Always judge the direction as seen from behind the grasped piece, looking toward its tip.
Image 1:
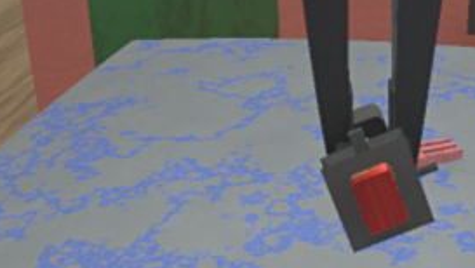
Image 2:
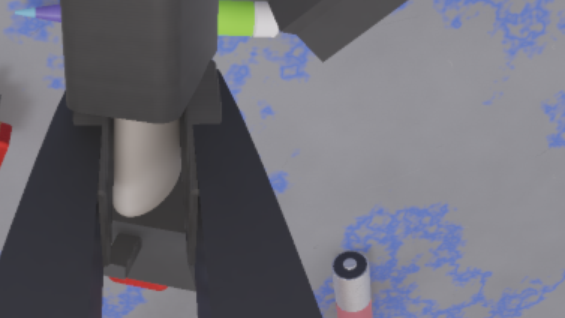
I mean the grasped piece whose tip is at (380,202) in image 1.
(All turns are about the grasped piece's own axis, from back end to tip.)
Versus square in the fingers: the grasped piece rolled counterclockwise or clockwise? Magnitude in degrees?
17.7° clockwise
